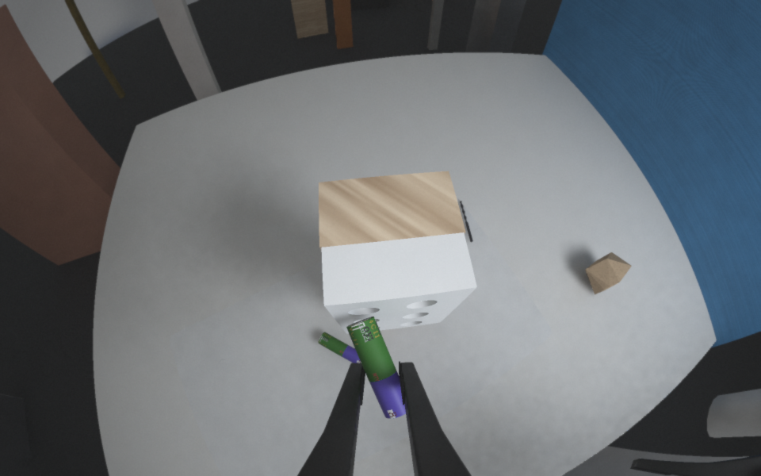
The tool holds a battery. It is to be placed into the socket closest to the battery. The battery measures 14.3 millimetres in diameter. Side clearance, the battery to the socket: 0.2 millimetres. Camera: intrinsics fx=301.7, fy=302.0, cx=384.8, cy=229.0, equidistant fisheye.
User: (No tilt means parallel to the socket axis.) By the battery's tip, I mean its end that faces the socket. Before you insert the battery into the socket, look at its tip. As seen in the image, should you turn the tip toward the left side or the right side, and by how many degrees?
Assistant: The right side, 16 degrees
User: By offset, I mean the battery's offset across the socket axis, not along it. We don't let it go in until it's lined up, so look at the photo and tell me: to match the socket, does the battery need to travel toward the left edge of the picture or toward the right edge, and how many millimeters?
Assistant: Toward the right edge, 2.3 mm
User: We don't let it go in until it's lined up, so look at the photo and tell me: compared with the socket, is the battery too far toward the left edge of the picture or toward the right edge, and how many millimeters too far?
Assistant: Toward the left edge, 2.3 mm
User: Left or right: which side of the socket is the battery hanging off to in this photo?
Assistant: left
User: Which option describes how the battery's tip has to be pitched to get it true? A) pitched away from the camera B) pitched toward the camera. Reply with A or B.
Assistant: A
